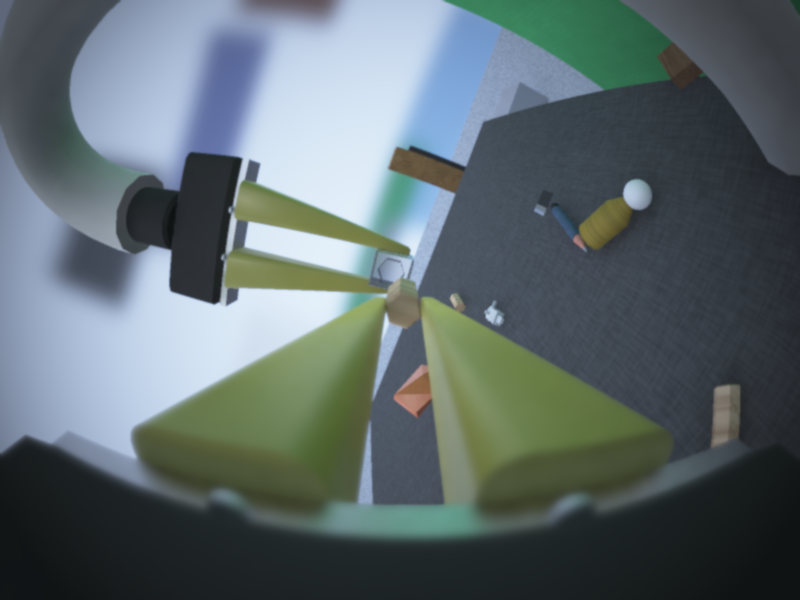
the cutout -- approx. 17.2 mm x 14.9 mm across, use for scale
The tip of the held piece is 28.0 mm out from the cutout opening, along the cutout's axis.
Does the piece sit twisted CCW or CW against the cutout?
It sits twisted 5° CW.

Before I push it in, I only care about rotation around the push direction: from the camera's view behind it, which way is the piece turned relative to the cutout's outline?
Clockwise

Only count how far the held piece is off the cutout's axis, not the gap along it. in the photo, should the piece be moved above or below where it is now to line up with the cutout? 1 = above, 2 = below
1

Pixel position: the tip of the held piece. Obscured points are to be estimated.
[403, 291]

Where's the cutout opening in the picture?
[391, 272]

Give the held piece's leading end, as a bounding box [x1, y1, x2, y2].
[390, 278, 416, 304]

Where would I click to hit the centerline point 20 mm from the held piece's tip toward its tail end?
[403, 300]

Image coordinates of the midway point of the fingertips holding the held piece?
[403, 304]

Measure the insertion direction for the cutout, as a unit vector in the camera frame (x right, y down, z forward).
[0.01, -0.24, 0.97]

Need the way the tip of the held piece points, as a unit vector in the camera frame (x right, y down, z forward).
[0.01, -0.24, 0.97]

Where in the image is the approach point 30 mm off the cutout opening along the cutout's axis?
[388, 281]

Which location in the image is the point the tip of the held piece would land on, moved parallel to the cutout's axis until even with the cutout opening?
[403, 282]

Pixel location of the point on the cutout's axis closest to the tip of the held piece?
[389, 280]
